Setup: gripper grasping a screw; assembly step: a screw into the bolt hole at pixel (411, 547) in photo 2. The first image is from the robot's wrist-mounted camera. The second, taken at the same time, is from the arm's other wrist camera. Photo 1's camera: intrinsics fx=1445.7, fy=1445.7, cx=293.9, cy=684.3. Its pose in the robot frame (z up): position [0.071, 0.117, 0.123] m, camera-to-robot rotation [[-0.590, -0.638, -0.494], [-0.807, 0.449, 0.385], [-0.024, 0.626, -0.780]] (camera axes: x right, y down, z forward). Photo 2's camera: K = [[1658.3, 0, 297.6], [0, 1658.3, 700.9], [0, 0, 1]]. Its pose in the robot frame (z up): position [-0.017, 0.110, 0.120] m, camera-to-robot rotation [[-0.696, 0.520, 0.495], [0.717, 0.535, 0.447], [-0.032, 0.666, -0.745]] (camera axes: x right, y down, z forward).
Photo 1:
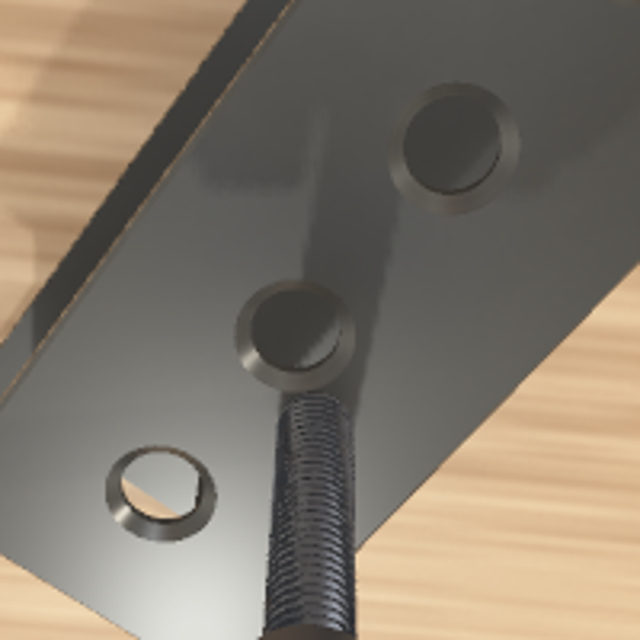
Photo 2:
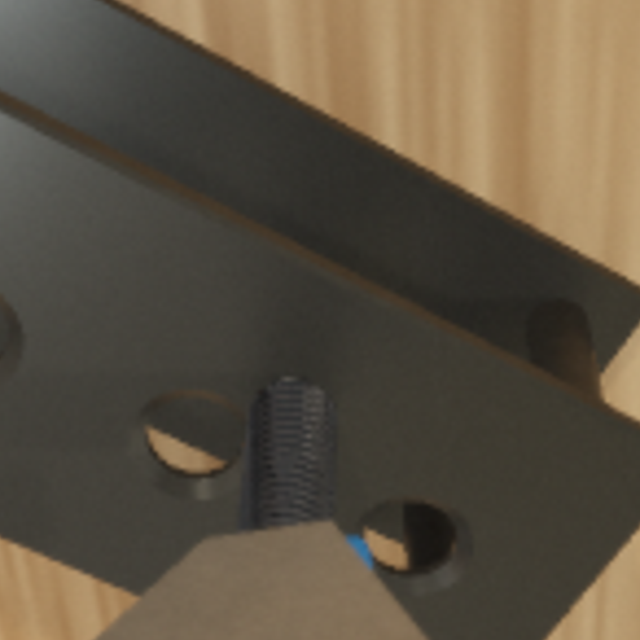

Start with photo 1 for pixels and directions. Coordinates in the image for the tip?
(315, 425)
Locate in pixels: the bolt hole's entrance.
(160, 495)
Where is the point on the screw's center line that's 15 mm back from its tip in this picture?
(312, 532)
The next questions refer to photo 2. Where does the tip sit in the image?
(292, 414)
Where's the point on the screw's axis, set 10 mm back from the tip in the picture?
(287, 500)
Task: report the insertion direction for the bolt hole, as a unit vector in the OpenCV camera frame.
[0.03, -0.67, 0.75]
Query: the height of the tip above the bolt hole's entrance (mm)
0
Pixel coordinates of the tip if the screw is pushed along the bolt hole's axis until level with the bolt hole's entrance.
(292, 413)
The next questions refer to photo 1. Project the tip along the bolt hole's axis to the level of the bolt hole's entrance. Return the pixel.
(315, 424)
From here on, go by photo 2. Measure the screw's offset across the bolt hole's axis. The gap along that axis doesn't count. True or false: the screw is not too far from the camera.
True
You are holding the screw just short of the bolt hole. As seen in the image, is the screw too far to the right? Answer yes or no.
No
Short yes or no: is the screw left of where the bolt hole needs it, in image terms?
Yes
